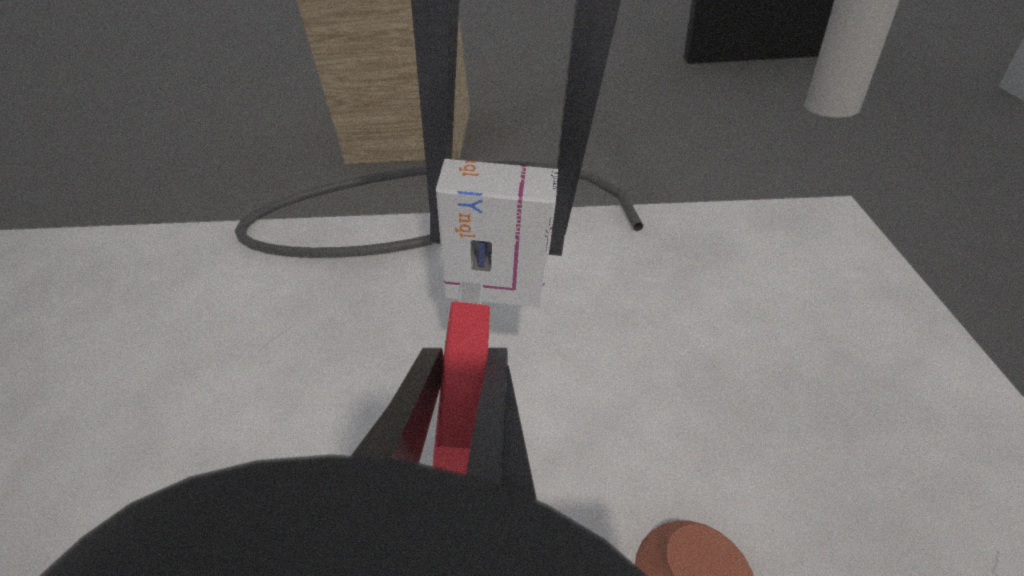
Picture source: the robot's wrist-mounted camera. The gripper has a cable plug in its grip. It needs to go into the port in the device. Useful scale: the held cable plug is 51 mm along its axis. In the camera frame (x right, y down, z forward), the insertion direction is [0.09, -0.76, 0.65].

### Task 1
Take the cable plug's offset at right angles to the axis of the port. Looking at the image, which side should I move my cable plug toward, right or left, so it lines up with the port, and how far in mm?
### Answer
Right, 1.5 mm
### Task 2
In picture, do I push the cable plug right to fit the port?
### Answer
Yes
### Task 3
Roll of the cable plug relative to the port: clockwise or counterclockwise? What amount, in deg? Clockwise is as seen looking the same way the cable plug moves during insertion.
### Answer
Clockwise, 8.0°
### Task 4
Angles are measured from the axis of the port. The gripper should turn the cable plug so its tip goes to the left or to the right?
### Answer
So the tip goes to the right.
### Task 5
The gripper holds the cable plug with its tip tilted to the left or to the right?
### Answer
The tip is tilted to the left.
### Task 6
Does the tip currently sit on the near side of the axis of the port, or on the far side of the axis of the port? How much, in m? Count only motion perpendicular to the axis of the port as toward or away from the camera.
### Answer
Near side, 0.0081 m
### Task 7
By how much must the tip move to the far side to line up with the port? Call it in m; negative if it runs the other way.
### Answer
+0.0081
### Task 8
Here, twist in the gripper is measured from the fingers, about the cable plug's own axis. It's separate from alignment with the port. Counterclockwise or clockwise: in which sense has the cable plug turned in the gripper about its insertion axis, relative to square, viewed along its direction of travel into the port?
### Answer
Clockwise
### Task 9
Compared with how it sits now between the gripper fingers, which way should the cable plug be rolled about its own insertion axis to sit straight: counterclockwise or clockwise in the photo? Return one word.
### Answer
counterclockwise
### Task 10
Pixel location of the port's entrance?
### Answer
(481, 256)
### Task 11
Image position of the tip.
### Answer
(468, 297)
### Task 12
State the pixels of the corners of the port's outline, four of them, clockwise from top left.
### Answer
(470, 239), (491, 241), (491, 271), (471, 269)
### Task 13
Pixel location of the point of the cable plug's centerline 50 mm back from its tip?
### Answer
(456, 458)
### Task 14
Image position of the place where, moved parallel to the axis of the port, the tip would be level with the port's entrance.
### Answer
(479, 239)
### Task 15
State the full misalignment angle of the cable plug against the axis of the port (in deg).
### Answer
4.9°
